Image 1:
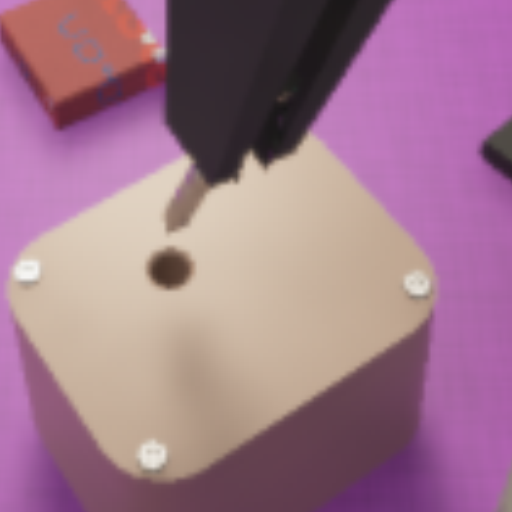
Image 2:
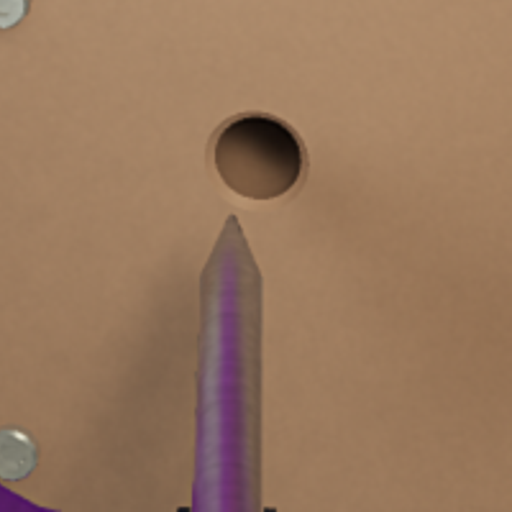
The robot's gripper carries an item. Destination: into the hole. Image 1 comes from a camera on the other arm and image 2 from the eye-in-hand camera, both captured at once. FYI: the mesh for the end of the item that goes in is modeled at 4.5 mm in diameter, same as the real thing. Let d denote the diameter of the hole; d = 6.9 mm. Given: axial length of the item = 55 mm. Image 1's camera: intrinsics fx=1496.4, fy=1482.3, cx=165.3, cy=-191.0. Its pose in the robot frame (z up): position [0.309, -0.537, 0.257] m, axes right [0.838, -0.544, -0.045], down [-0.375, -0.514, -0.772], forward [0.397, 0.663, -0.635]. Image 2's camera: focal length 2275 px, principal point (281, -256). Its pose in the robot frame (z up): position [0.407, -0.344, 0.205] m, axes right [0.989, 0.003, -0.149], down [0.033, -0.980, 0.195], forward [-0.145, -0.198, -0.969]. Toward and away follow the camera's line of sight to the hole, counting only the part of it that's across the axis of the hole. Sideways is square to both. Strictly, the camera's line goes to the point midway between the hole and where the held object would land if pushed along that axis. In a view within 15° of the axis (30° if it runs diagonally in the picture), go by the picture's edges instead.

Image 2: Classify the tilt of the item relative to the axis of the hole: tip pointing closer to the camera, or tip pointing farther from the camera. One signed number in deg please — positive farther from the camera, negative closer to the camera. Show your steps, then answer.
Tip at (232, 217)
20 mm back along its center line: (228, 419)
If it were straight, that would be at (179, 339)
The difference has a component of 62.0 px farther from the camera
At about 13.8 px/mm, that's 62.0 / 13.8 = 4.5 mm
Its tail end leans asin(4.5 / 20) = 13° that way, so its tip points closer to the camera
Answer: -13
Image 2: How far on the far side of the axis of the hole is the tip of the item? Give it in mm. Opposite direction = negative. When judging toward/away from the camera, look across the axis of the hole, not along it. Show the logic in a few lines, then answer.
Image 2: tip at (232, 217), hole at (256, 161)
Image 1: tip at (167, 232), hole at (169, 268)
Let g be the gap along the axis, d the offset away from image 2's camera, and s the offset to the right in image 2
s ≈ 0.0 mm
In image 2 it looks 4.5 mm out along the axis: 0.4 g + 0.92 d = 4.5
In image 1 it looks 5.6 mm out along the axis: 0.55 g - 0.83 d + 0.11 s = 5.6
Solving: g = 10.6 mm, d = 0.3 mm
Answer: 0.3
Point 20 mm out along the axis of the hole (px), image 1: (164, 196)
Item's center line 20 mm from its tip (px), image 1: (199, 178)
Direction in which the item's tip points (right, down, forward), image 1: [-0.25, 0.63, 0.74]
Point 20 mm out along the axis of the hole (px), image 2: (210, 268)
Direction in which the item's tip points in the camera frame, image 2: [-0.01, -0.48, 0.87]
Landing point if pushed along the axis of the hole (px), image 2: (254, 164)
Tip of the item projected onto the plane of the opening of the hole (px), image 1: (170, 269)
